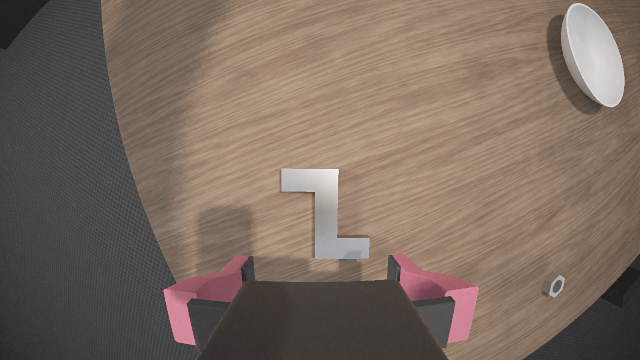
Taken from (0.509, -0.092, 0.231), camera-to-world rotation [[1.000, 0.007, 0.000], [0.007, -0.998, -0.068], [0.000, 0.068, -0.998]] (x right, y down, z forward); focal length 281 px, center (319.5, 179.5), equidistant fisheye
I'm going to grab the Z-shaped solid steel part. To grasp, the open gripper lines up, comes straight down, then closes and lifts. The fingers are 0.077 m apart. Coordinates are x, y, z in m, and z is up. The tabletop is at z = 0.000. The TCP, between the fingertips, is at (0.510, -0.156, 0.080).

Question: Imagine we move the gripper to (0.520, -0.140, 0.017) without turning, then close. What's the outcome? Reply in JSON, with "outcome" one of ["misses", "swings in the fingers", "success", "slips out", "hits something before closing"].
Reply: {"outcome": "misses"}

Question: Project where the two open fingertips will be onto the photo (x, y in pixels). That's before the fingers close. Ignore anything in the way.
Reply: (284, 222) and (382, 221)
